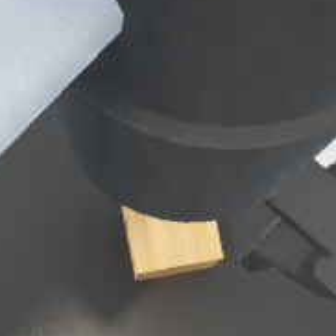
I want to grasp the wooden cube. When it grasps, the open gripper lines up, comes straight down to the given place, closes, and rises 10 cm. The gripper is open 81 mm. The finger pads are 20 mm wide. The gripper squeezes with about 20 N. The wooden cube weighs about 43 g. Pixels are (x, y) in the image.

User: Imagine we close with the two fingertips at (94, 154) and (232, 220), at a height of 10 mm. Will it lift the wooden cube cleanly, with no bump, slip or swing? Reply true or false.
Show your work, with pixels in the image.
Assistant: Way in: clear.
The fingers overlap it by 32 mm from their tips.
They meet a corner or a slope.
That's too steep for friction to hold.
Answer: false
